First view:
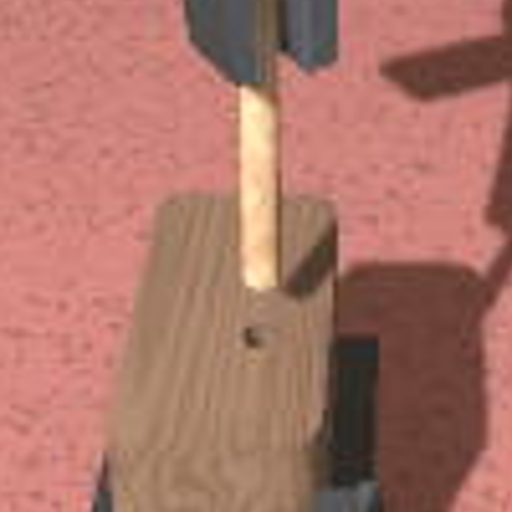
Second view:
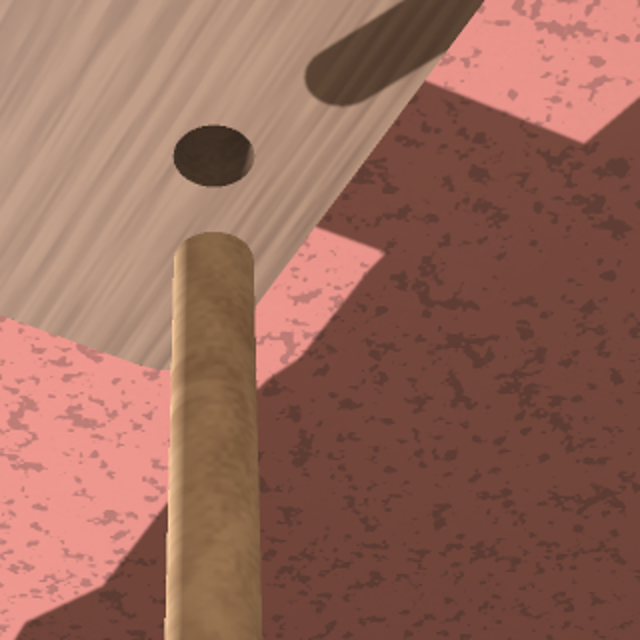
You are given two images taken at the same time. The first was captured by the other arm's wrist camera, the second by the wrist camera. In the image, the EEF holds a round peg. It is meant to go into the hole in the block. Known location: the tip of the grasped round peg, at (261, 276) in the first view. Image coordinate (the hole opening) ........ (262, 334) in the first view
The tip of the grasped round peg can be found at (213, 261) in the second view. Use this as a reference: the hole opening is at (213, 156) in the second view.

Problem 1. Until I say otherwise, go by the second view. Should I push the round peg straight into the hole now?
Yes. It's lined up and straight, so push it straight in.
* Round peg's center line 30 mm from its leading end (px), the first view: (259, 98)
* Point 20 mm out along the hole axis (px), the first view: (261, 224)
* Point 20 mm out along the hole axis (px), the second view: (214, 365)
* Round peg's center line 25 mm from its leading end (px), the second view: (213, 571)
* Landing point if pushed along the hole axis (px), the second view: (213, 156)
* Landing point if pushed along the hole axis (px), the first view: (262, 334)
